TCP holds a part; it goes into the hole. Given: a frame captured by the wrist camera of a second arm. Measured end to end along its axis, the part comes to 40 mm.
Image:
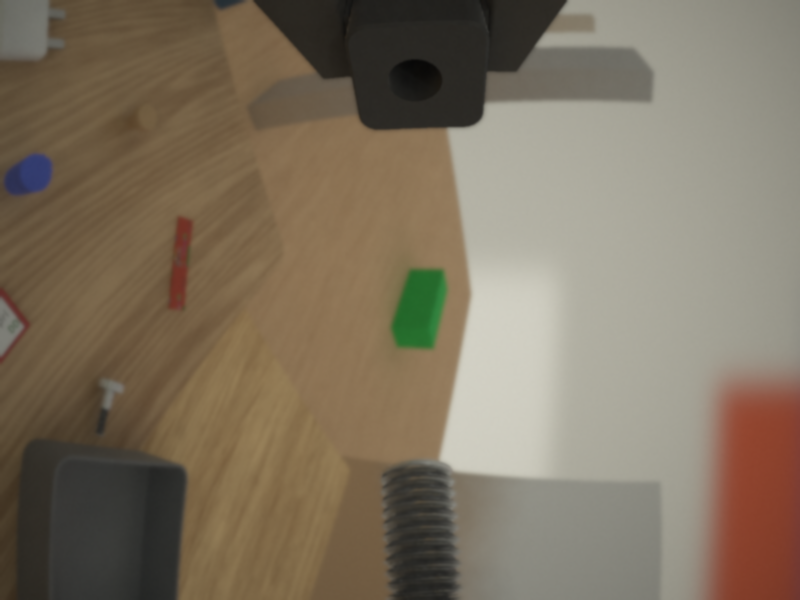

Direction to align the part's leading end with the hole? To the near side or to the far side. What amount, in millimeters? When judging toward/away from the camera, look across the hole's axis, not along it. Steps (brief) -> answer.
Tip at [416, 470], hole at [415, 80]
Gap along the axis ≈ 60.1 mm
Pushed straight in, it lands at [414, 93]
Its miss has a component of 12.6 px to the far side
Scale that way ≈ 4.52 px/mm
Offset = 12.6 / 4.52 = 2.8 mm
=> Near side, 2.8 mm
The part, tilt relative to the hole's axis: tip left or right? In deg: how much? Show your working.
Tip at [416, 470]
10 mm back along its center line: [422, 561]
If it were straight, that would be at [416, 562]
The difference has a component of 6.5 px right
At about 9.85 px/mm, that's 6.5 / 9.85 = 0.7 mm
Its rear end leans asin(0.7 / 10) = 4° that way, so its tip points left
=> Left, 4°
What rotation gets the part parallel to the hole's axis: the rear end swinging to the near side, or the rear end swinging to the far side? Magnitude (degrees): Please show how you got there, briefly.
If it were straight, the part would be seen about 85° from end-on
It's seen about 71° from end-on
Its rear end leans 85 - 71 = 14° to the near side, so its tip points to the far side
=> Far side, 14°
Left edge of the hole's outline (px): [387, 81]
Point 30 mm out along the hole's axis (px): [417, 222]
